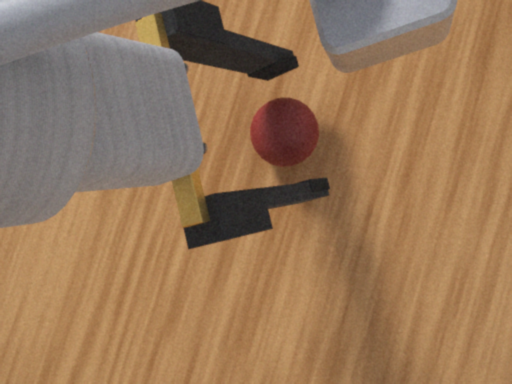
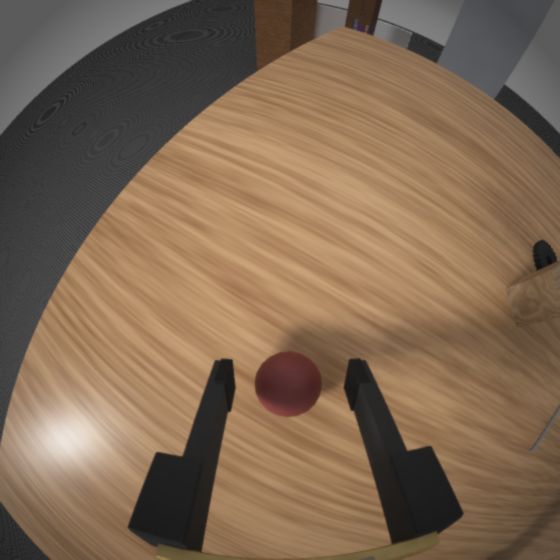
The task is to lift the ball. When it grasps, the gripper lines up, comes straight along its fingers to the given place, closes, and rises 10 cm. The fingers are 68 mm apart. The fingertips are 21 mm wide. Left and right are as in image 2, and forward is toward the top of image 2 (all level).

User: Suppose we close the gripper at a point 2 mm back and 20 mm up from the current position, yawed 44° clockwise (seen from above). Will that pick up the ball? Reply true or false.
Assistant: false
